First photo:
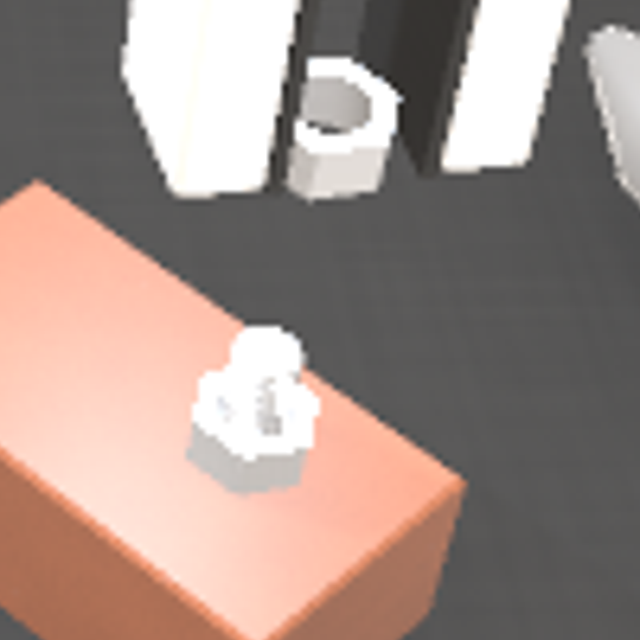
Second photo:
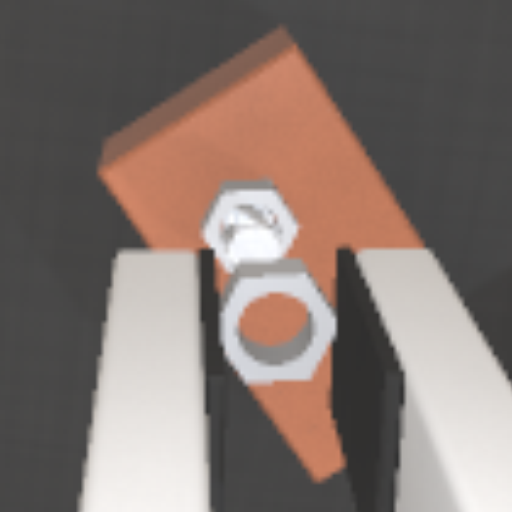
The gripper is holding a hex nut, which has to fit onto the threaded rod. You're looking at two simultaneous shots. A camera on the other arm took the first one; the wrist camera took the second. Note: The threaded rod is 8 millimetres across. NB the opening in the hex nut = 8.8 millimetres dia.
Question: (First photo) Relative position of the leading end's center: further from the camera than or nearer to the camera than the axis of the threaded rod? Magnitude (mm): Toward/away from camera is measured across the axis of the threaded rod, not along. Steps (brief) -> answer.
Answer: The first photo: leading end at [319, 153], threaded rod at [268, 351]
The second photo: leading end at [271, 310], threaded rod at [254, 249]
Let g be the gap along the axis, d the offset away from the first photo's camera, and s the offset to the right in the first photo
s ≈ 0.8 mm
In the first photo it looks 20.6 mm out along the axis: 0.71 g + 0.71 d = 20.6
In the second photo it looks 0.5 mm across the axis (right is positive): -0.61 d - 0.79 s = 0.5
Solving: g = 30.9 mm, d = -1.9 mm
Final answer: 1.9 mm nearer
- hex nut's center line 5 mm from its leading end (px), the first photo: [327, 117]
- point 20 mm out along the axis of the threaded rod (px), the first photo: [296, 218]
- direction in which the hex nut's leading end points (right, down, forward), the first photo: [-0.05, 0.72, 0.69]
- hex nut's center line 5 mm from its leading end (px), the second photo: [274, 324]
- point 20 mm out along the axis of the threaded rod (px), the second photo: [263, 296]
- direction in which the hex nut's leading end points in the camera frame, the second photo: [0.00, -0.15, 0.99]
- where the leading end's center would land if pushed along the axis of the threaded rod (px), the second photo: [255, 236]
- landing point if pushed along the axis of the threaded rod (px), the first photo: [273, 365]
